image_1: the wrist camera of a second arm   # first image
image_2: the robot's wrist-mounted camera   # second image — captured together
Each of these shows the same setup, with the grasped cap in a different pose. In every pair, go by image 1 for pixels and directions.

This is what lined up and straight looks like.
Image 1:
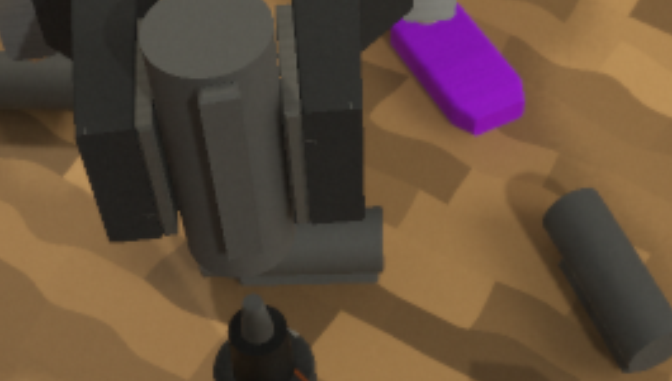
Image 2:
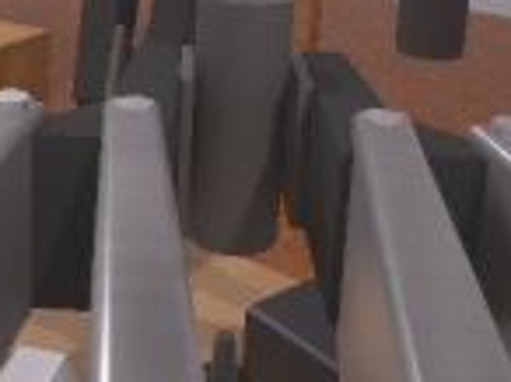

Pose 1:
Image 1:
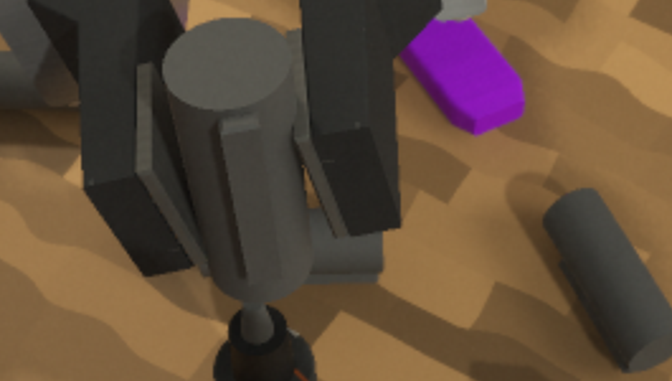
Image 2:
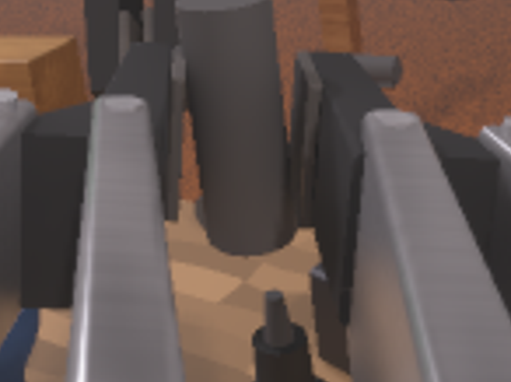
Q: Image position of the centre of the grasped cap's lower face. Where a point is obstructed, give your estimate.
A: [260, 260]
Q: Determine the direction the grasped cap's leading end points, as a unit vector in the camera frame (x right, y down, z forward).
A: [0.05, 0.43, 0.90]
